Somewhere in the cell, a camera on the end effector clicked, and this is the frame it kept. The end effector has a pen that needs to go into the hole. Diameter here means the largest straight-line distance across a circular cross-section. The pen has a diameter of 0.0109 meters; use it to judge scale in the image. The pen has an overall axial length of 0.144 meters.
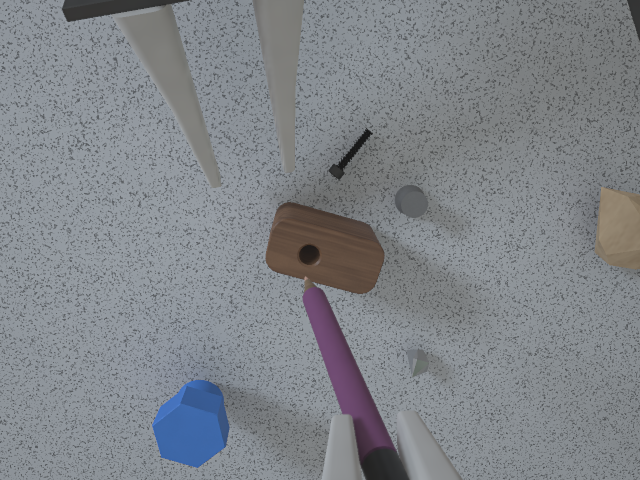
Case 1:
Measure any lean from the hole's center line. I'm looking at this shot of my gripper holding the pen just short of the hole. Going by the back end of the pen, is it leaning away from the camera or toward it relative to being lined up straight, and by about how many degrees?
Away from the camera, 4°
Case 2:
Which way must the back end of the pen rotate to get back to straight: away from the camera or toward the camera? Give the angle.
Toward the camera, 4°
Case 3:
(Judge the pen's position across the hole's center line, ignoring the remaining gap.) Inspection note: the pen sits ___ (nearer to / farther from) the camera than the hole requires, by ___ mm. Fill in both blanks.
Farther from, 1.0 mm
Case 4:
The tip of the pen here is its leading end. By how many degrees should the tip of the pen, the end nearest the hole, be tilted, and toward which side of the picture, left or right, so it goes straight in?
8° to the right
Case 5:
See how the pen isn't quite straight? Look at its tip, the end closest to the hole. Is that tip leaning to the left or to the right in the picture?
Left
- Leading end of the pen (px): [305, 277]
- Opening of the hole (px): [309, 255]
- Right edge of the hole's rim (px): [319, 255]
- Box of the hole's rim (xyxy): [299, 245, 319, 265]
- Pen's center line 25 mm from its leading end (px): [314, 298]
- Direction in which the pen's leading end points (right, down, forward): [-0.18, -0.33, 0.93]
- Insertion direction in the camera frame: [-0.04, -0.27, 0.96]
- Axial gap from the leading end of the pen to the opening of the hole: 33.5 mm
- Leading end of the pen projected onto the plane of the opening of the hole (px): [305, 257]
